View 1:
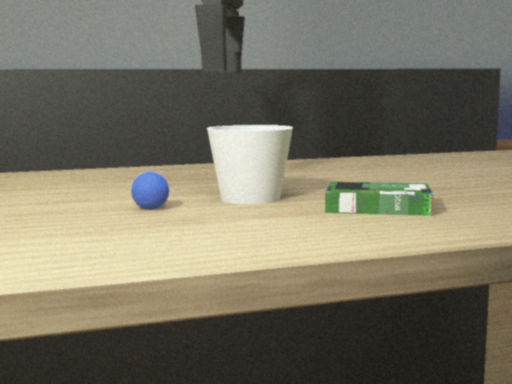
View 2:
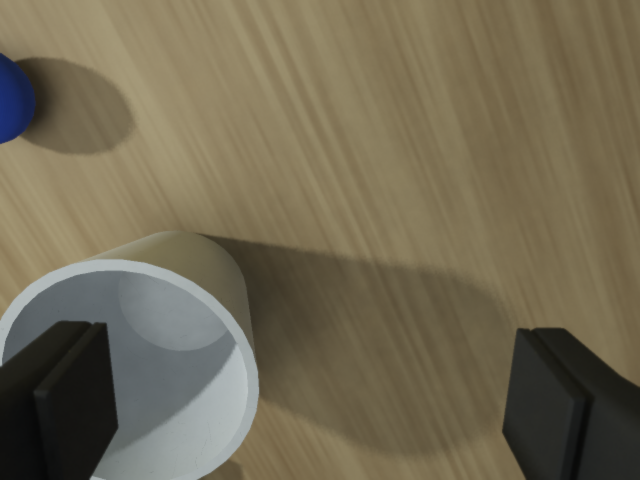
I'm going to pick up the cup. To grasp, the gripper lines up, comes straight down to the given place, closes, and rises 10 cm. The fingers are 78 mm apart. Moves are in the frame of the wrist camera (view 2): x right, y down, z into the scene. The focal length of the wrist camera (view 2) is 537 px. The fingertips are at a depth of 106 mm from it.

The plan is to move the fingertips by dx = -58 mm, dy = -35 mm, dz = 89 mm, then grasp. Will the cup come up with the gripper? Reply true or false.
false

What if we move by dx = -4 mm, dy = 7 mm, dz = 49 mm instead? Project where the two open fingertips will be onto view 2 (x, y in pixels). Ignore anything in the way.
(165, 358) and (435, 362)
